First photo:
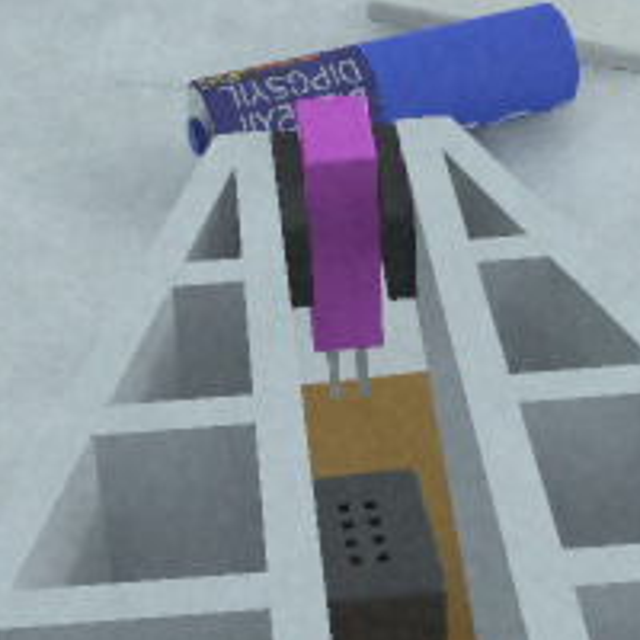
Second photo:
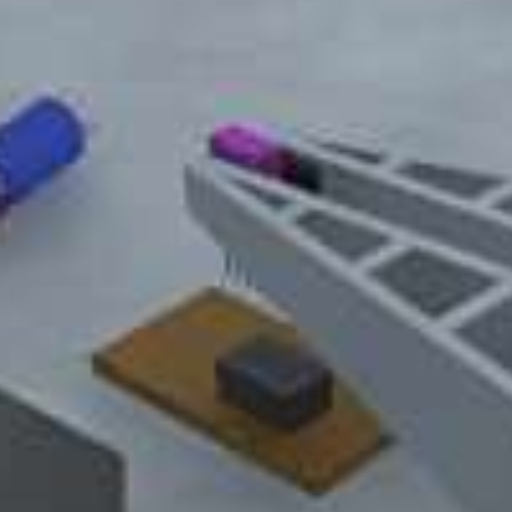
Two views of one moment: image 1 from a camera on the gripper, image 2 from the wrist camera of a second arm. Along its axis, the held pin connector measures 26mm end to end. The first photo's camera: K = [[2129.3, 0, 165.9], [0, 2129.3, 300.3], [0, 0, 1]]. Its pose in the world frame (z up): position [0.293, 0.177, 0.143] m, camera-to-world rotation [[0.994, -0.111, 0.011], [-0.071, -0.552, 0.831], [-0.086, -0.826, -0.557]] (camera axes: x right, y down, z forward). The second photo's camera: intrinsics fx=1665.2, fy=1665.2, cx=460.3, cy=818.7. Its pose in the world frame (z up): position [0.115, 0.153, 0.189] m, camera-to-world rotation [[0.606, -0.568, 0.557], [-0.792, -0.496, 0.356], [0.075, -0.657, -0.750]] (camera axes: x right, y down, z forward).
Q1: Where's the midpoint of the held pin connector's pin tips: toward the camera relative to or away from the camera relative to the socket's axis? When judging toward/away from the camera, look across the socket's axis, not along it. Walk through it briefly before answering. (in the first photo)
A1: The first photo: bottom at x=346, y=371, socket at x=362, y=531
The second photo: bottom at x=249, y=279, socket at x=273, y=362
Let g be the gap along the axis, d the offset away from the first photo's camera, and s the offset to the right in the first photo
s ≈ -0.8 mm
In the first photo it looks 14.6 mm out along the axis: 0.76 g + 0.65 d = 14.6
In the second photo it looks -4.2 mm across the axis (right is positive): -0.66 d + 0.75 s = -4.2
Solving: g = 14.5 mm, d = 5.5 mm
Answer: Away
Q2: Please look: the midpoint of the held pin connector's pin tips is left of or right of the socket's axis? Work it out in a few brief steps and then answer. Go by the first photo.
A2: Bottom at x=346, y=371, socket at x=362, y=531
Gap along the axis ≈ 14.5 mm
Pushed straight in, it lands at x=352, y=494
Its miss has a component of 8.2 px left
Scale that way ≈ 10.65 px/mm
Offset = 8.2 / 10.65 = 0.8 mm
Answer: Left
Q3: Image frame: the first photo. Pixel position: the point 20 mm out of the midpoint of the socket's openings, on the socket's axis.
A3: x=354, y=357
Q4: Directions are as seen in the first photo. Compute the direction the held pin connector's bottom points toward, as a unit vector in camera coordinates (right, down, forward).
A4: [0.09, 0.83, 0.55]
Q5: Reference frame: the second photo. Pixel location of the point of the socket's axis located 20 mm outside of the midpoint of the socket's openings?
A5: x=272, y=263
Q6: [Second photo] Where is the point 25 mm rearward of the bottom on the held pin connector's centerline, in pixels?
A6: x=244, y=143
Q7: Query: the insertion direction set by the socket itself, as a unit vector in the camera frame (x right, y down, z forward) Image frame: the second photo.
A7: [-0.07, 0.66, 0.75]
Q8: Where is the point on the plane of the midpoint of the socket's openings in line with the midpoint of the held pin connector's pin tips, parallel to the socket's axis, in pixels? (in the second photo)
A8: x=250, y=351
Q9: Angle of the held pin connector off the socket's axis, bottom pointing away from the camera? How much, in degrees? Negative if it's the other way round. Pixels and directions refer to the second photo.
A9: 0
